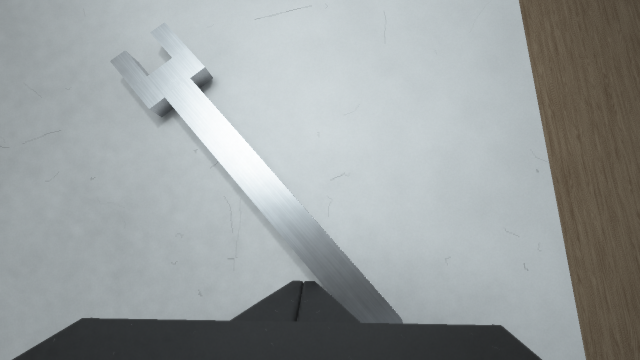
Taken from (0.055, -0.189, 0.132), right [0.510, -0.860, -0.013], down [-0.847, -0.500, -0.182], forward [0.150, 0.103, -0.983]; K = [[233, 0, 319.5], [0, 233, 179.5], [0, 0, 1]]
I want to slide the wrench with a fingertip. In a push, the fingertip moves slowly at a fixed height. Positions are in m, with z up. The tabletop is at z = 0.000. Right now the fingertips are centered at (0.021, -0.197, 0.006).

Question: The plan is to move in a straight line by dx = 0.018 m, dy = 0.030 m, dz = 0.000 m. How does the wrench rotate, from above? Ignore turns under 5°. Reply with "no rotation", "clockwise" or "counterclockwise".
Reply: no rotation

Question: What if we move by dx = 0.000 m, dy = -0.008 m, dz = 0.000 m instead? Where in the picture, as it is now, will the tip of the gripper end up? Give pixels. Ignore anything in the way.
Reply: (316, 299)
